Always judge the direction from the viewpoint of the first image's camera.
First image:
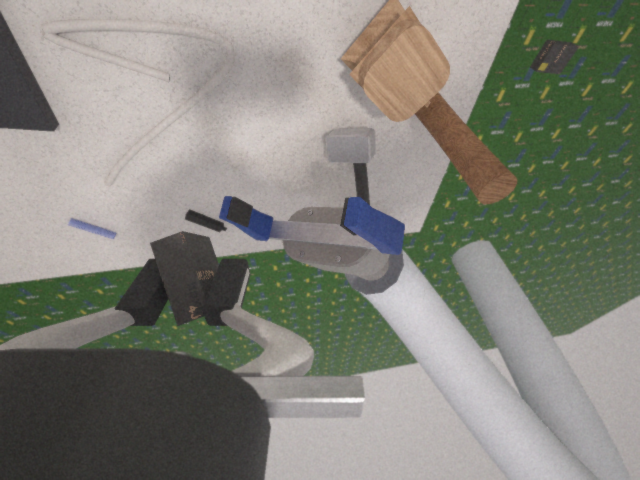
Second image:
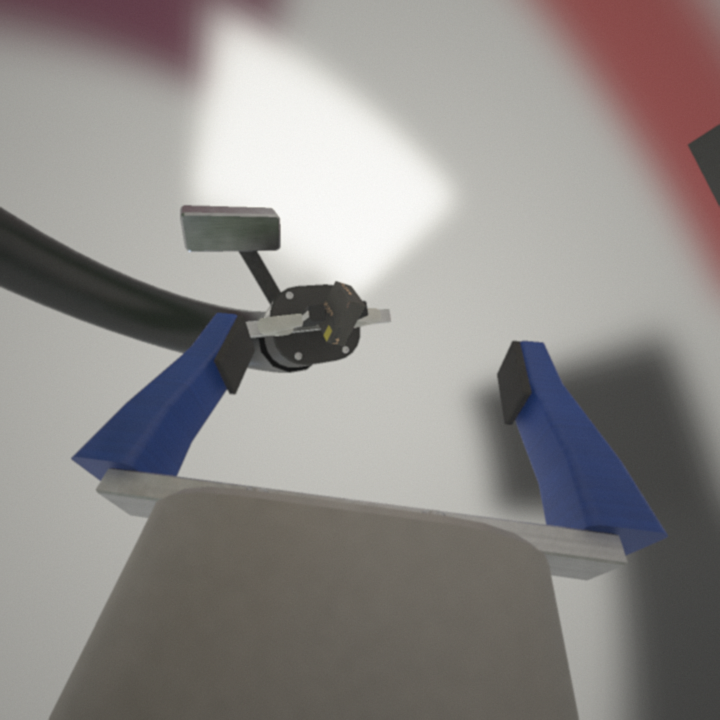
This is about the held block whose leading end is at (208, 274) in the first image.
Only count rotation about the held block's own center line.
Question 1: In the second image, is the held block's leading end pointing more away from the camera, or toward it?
toward
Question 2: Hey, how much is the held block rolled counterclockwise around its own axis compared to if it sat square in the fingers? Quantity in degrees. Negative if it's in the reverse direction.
+20
